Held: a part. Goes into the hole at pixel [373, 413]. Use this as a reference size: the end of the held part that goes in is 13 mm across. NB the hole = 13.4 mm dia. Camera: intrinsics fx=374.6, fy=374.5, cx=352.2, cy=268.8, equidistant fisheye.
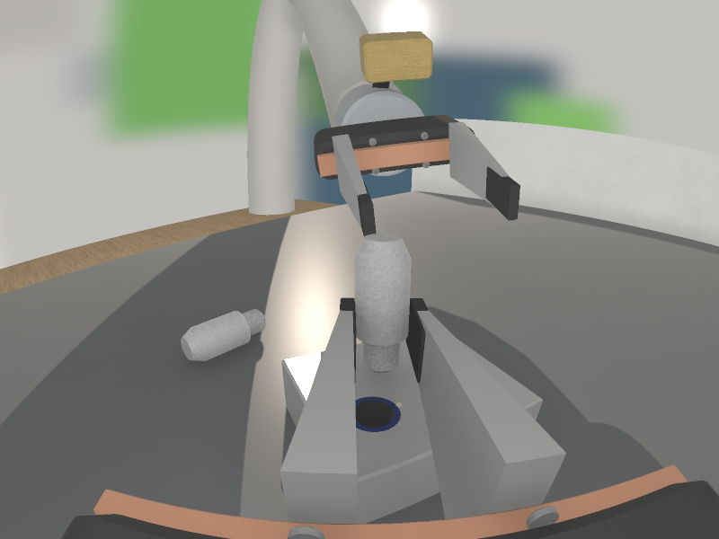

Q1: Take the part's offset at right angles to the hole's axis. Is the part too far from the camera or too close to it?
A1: Too far from the camera, by 24.3 mm.
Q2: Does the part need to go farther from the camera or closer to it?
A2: Closer to the camera, by 24.3 mm.
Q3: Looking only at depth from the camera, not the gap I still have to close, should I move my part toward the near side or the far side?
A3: Toward the near side.
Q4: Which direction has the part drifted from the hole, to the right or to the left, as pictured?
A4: It has drifted to the right.
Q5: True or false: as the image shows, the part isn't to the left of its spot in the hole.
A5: True
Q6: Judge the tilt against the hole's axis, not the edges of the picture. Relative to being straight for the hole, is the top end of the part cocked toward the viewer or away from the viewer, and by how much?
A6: Away from the viewer, 1.7°
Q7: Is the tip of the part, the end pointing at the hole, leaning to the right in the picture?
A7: Yes
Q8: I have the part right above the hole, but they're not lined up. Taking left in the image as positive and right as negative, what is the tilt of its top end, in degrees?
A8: 1.7°
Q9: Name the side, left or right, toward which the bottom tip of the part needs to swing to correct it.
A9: left
